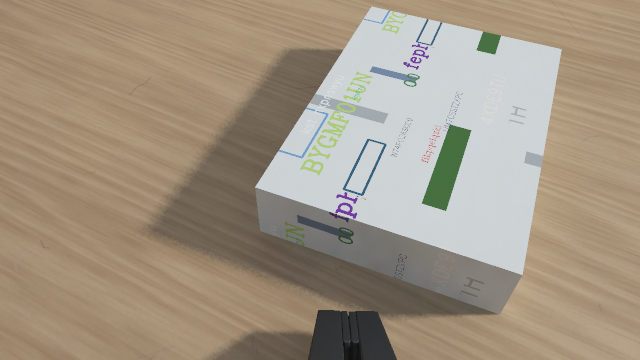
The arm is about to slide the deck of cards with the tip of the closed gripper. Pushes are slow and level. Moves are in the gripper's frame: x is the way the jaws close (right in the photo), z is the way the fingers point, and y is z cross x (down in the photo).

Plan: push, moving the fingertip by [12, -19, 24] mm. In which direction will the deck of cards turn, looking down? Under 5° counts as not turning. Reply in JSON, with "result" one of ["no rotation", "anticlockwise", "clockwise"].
{"result": "no rotation"}

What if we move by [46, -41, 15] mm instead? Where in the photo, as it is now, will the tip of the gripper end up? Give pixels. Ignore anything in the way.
[531, 156]

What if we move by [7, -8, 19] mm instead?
[370, 269]
